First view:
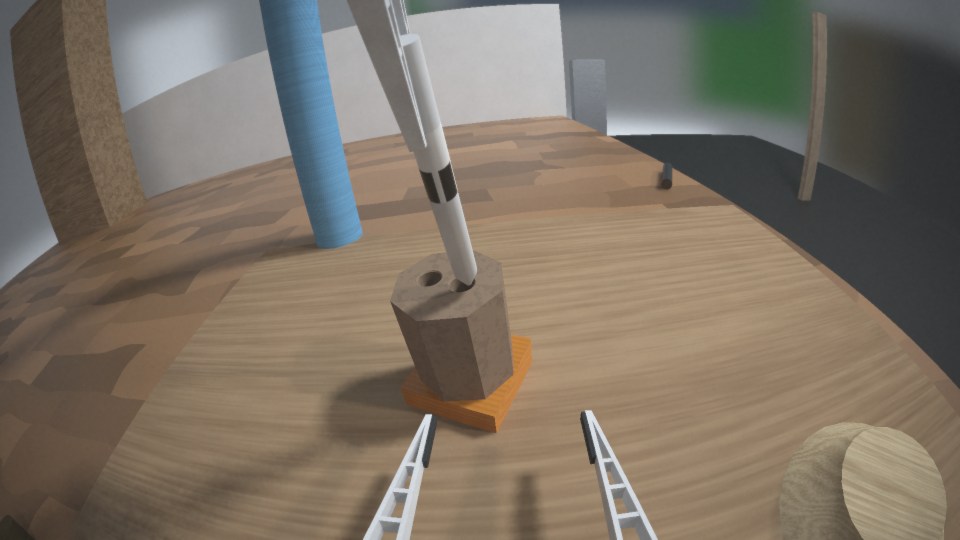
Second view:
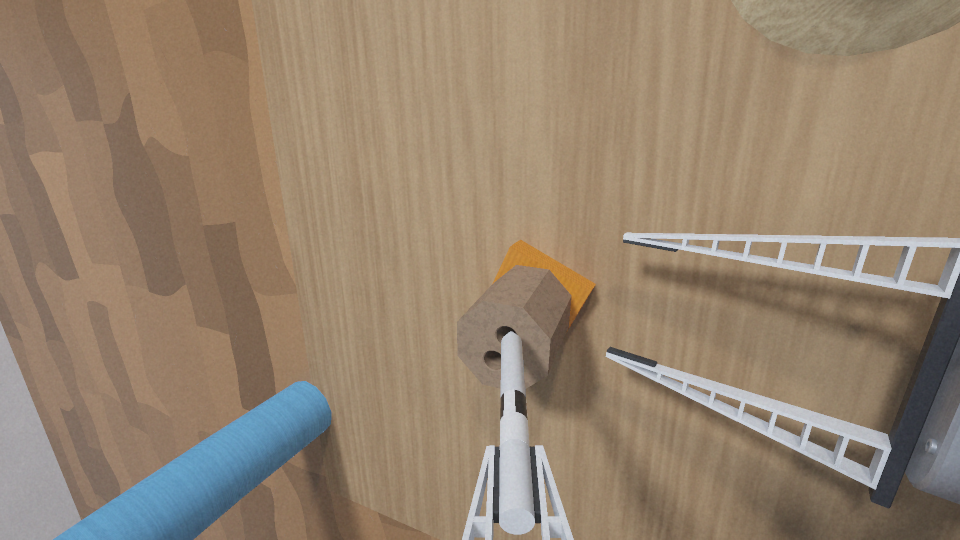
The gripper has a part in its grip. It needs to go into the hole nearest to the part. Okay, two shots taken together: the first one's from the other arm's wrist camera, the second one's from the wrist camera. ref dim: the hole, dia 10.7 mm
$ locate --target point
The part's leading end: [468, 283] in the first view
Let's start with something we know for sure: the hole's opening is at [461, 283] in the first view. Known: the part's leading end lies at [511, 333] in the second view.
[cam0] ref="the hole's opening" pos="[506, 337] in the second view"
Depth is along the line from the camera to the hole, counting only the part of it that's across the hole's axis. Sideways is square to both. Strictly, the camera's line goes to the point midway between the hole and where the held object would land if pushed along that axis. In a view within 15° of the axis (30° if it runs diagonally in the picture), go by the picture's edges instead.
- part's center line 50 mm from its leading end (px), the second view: [513, 401]
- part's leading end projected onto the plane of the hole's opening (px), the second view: [512, 331]
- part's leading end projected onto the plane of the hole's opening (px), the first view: [469, 286]
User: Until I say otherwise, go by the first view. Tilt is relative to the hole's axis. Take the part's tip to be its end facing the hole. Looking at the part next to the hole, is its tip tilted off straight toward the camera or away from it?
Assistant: Its tip is tilted off away from the camera.
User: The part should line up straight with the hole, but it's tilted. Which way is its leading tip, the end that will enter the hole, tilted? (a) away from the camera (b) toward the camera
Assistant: a
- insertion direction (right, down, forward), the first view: [0.14, 0.81, 0.57]
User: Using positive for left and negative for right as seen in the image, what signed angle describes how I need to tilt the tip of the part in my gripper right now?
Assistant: 3°
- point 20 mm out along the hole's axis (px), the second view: [492, 358]
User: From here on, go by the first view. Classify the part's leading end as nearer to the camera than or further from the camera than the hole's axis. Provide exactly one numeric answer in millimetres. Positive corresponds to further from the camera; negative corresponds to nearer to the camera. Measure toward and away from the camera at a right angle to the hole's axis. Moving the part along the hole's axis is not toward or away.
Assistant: -3.5
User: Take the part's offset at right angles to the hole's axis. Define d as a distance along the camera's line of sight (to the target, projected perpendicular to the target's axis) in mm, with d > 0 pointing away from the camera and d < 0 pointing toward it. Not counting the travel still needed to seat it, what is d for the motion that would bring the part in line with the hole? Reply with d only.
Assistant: 3.5
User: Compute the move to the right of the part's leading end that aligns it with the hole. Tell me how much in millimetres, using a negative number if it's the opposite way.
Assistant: -3.0
